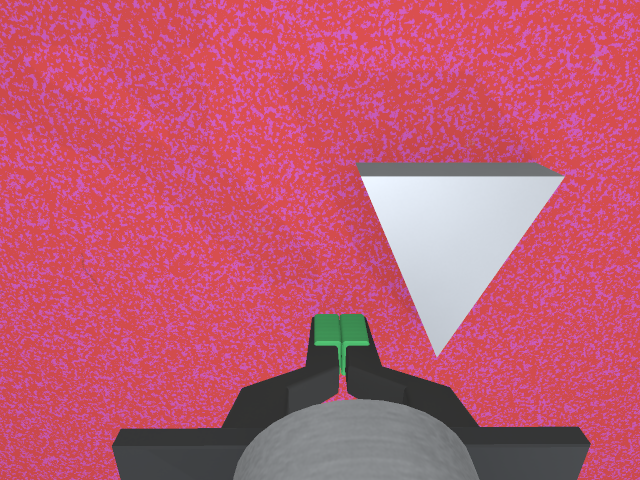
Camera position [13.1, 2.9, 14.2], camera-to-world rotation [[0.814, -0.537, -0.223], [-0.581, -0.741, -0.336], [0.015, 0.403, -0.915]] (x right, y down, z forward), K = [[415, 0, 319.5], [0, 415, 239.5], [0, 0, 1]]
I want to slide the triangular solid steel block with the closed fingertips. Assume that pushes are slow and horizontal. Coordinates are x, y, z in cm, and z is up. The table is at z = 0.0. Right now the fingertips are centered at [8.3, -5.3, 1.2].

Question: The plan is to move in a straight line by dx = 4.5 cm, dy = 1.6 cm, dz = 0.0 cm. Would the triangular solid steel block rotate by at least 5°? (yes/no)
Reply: yes

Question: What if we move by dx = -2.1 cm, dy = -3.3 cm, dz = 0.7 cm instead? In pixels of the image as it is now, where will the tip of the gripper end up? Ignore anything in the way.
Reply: [343, 421]
